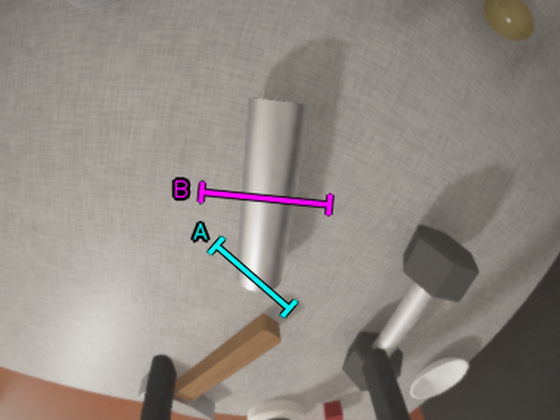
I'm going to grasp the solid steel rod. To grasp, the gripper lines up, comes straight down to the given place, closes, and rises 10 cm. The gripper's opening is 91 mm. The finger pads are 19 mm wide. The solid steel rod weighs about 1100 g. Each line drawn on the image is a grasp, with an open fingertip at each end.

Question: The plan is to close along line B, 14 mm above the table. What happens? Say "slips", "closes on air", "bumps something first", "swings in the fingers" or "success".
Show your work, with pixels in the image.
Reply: Open fingertips: [201, 192] and [329, 204]
Way in: clear.
The fingers overlap it by 23 mm from their tips.
Width at the pads: 36 mm
Once gripped, the pads press on it head-on.
Weight: about 1100 g
Center of mass: [268, 198], 0 mm horizontally from the middle of where it's gripped
The pads can hold that.
Answer: success
